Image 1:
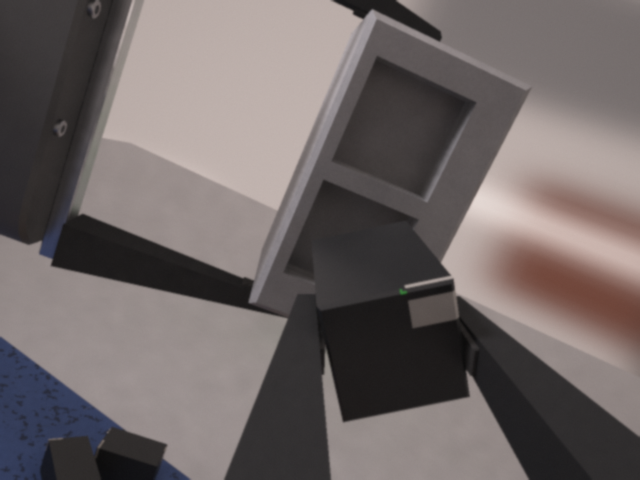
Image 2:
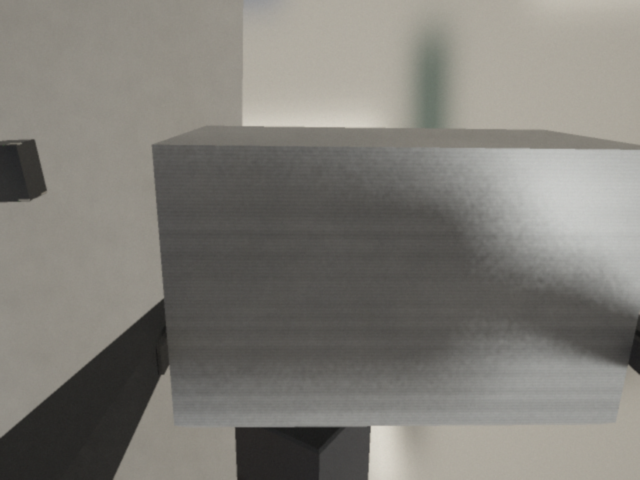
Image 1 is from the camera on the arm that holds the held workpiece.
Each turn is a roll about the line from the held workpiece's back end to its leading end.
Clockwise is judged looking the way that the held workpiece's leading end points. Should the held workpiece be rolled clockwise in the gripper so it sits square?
Yes
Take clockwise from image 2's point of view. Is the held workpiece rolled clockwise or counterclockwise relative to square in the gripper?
Clockwise
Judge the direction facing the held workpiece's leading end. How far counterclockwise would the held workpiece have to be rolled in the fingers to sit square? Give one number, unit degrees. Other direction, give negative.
+13
